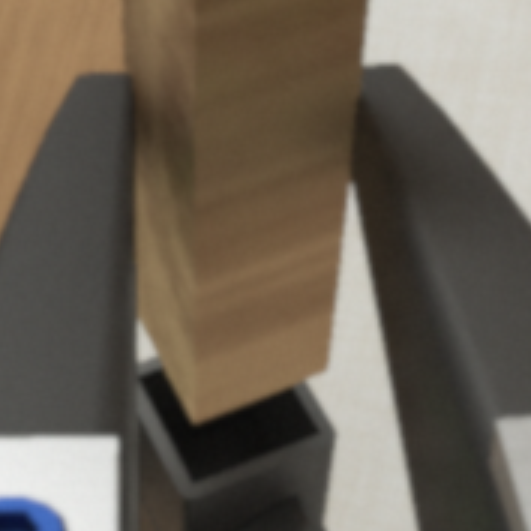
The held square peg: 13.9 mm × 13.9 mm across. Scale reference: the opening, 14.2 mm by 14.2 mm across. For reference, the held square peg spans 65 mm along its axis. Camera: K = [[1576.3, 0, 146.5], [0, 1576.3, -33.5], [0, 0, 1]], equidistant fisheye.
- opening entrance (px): (227, 404)
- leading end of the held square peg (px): (230, 341)
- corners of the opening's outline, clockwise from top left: (135, 376), (259, 329), (321, 433), (192, 484)
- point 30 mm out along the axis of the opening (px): (232, 220)
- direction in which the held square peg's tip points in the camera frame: [0.02, 0.75, 0.67]
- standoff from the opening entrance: 11.3 mm
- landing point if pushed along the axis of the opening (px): (228, 404)
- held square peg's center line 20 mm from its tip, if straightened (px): (234, 210)
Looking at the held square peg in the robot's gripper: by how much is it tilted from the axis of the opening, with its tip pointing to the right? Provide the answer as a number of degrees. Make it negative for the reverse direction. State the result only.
0
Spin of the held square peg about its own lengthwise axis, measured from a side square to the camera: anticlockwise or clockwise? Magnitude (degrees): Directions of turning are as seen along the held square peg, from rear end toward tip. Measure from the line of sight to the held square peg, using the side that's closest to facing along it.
27 degrees anticlockwise
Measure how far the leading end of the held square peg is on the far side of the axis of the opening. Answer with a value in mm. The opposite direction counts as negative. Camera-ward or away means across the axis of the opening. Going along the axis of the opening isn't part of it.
0.1
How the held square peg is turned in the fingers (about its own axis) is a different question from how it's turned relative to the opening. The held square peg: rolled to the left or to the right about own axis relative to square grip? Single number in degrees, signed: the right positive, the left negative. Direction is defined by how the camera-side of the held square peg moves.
22
